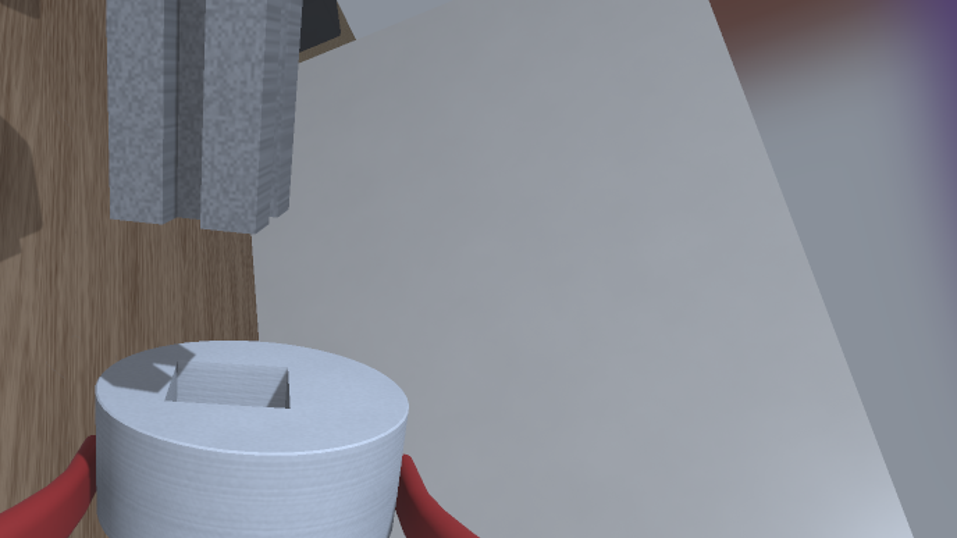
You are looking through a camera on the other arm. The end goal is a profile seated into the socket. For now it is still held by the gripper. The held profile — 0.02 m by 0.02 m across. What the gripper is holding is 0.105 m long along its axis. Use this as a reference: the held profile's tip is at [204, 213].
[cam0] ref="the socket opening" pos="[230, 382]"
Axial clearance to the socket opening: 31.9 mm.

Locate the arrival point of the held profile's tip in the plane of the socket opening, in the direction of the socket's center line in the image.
[197, 420]

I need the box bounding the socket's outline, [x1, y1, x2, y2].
[164, 360, 290, 408]

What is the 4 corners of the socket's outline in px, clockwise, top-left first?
[178, 360], [288, 367], [290, 408], [164, 400]

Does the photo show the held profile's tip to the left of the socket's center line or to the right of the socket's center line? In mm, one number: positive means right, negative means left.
-5.2

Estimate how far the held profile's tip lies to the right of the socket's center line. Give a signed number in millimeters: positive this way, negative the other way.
-5.2

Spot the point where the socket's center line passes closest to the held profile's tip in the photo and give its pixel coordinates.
[239, 199]

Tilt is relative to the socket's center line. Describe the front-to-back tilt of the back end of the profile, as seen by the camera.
Leaning toward the camera

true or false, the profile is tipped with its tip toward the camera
false

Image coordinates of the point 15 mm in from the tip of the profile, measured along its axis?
[207, 102]

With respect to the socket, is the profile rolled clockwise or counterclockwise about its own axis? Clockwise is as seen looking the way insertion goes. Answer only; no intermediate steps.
clockwise

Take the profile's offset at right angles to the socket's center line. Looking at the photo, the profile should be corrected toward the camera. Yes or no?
No

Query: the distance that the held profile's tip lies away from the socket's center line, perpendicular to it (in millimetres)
18.3
